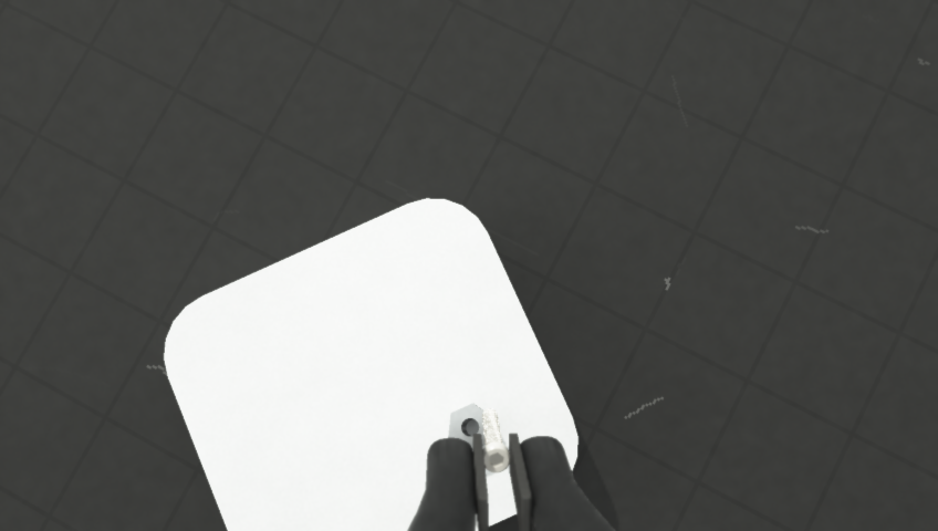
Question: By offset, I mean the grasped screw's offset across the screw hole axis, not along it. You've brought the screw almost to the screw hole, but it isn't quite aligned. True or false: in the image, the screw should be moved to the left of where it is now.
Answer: True
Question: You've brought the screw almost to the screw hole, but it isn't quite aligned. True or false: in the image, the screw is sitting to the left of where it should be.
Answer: False
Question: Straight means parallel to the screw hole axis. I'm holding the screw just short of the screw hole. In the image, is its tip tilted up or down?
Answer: Up
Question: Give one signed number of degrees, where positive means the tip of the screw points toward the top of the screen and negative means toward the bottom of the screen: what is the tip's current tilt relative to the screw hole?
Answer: 19
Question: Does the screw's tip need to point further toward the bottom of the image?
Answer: Yes
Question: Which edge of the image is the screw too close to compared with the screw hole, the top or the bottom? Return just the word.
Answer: top
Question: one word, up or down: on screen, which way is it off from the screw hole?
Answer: up
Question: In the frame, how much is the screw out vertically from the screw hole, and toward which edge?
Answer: 2.1 mm, toward the top edge
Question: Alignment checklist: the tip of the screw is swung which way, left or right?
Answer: left
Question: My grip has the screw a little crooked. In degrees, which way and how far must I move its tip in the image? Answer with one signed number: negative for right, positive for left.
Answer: -5°
